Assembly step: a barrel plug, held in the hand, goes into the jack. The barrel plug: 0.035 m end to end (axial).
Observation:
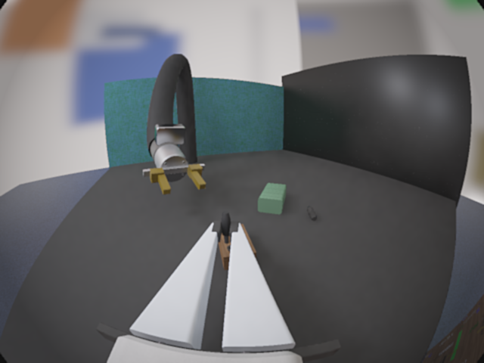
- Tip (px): (226, 242)
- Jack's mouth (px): (231, 247)
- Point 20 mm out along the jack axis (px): (231, 232)
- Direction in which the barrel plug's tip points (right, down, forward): [0.00, 0.95, 0.30]
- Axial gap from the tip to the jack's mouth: 10.3 mm
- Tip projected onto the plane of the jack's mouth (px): (227, 250)
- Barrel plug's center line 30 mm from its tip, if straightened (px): (225, 217)
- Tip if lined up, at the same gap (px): (231, 240)
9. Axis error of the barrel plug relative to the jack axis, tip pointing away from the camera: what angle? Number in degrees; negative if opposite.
0
